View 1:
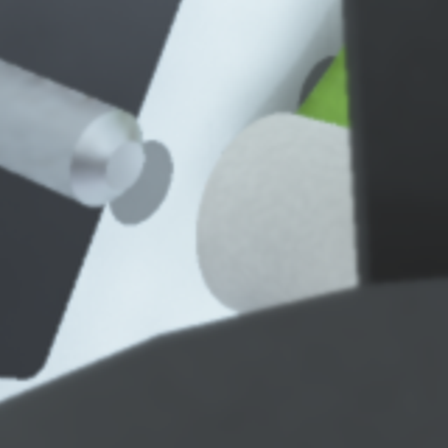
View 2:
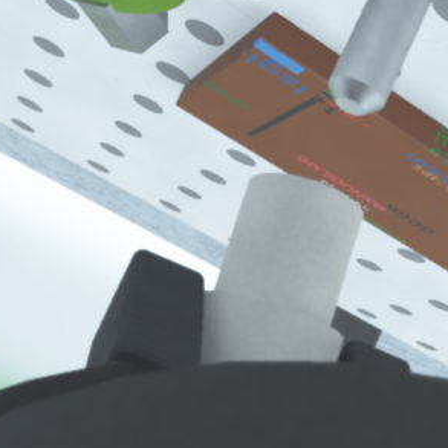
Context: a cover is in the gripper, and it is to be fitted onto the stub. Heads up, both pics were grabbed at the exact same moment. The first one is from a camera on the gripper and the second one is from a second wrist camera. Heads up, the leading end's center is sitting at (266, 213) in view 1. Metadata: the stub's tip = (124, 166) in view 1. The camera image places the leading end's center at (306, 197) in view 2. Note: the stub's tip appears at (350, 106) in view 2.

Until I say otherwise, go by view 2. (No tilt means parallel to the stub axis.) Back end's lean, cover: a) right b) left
a
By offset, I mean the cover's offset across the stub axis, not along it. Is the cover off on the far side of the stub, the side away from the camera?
Yes
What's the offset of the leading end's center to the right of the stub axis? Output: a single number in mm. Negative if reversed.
-0.2
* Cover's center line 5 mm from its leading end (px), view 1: (314, 227)
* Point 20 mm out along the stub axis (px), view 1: (313, 247)
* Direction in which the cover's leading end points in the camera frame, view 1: [-0.83, -0.23, 0.51]
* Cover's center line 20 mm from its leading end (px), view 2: (262, 335)
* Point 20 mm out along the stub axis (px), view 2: (290, 234)
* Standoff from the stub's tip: 14.0 mm
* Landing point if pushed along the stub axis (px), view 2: (346, 109)
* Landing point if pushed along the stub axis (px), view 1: (137, 158)
